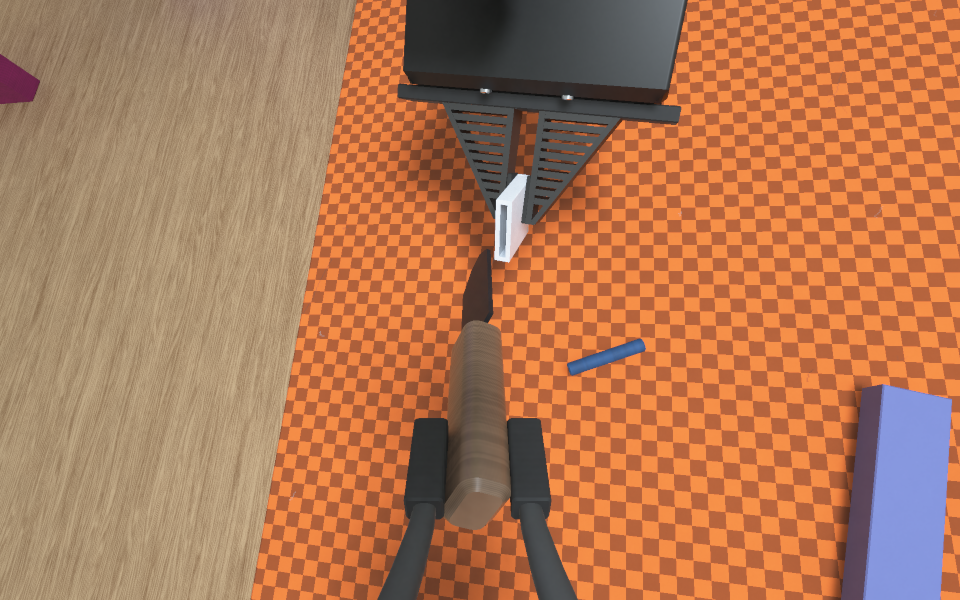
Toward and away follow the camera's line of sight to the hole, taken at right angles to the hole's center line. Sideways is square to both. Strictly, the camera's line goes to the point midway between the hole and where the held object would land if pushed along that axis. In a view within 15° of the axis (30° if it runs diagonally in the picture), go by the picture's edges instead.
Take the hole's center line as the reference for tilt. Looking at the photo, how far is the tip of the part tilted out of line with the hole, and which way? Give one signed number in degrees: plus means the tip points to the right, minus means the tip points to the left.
-18°

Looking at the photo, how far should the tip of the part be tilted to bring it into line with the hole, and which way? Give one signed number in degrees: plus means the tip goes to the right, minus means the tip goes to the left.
18°

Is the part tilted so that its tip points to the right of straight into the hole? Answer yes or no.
no

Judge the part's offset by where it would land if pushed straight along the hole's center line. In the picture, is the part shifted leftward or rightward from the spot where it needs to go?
It's shifted leftward.

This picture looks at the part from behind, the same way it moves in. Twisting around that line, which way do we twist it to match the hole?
Counterclockwise.

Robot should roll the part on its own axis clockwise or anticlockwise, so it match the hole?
anticlockwise

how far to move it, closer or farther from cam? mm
closer, 4.9 mm

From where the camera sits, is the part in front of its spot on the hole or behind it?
behind

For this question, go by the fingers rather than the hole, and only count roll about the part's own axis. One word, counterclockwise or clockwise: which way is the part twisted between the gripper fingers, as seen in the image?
clockwise

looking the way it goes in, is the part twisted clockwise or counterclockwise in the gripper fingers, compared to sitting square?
clockwise
